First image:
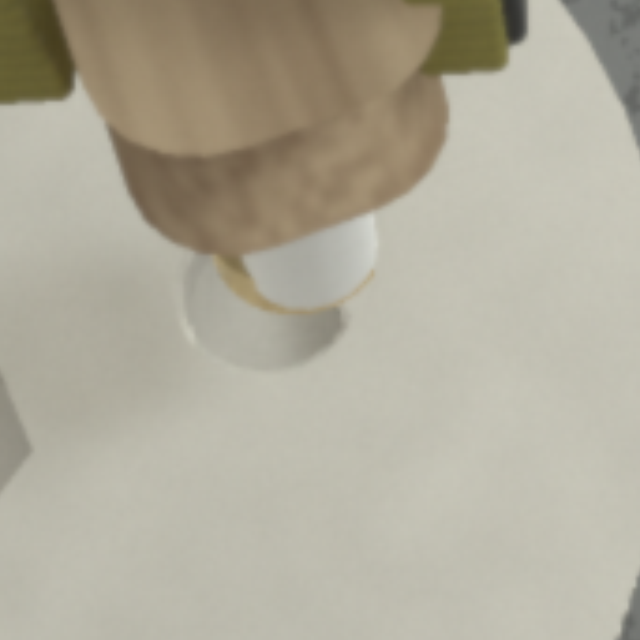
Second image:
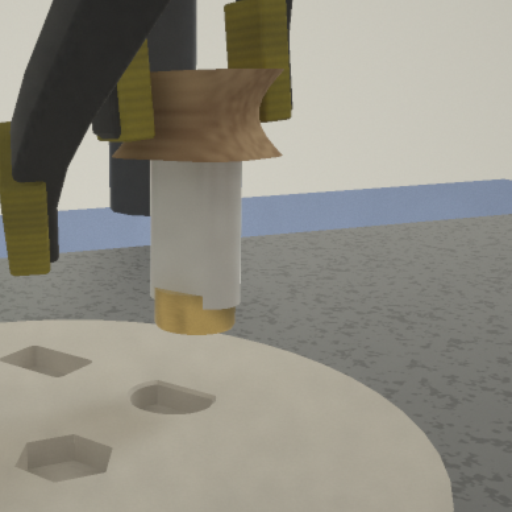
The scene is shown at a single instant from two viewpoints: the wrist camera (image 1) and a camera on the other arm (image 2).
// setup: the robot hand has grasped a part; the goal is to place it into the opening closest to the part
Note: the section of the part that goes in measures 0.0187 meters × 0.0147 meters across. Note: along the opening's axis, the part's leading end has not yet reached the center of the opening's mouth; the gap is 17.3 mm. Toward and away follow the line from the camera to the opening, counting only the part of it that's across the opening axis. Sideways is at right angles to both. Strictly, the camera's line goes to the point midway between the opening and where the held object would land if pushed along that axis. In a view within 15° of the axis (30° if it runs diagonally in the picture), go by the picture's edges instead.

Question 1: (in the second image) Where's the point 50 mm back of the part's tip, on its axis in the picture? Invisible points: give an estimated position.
(195, 107)
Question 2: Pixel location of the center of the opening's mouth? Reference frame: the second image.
(171, 396)
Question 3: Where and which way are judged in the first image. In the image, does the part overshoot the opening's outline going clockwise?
Yes.
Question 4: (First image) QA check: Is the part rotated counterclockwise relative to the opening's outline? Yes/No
No
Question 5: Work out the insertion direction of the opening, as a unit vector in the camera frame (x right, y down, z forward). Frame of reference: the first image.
[-0.07, 0.48, 0.87]
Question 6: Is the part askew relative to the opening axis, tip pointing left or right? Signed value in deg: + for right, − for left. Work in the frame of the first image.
-1
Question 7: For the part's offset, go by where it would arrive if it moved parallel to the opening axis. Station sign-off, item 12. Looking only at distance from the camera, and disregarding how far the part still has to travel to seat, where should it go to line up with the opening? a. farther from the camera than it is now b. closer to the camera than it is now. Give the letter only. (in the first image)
a
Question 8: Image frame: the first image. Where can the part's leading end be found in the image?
(301, 234)
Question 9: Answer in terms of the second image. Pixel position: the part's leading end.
(194, 324)
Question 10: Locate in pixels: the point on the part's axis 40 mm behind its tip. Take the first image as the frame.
(255, 48)
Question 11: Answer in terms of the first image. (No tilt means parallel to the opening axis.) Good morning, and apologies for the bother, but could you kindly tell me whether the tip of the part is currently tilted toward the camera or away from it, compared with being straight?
Toward
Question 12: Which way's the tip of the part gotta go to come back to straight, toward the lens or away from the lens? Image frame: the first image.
Away
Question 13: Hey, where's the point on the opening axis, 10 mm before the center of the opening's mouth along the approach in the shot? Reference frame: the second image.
(171, 356)
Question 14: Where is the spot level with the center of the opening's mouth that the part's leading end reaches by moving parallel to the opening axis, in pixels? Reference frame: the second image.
(193, 393)
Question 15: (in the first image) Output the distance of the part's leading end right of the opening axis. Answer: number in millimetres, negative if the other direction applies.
5.0
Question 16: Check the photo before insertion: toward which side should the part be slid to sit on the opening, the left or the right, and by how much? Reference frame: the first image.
The left, 5.0 mm
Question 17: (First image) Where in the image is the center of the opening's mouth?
(268, 285)
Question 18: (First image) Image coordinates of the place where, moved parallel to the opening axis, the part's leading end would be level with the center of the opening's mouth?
(318, 291)
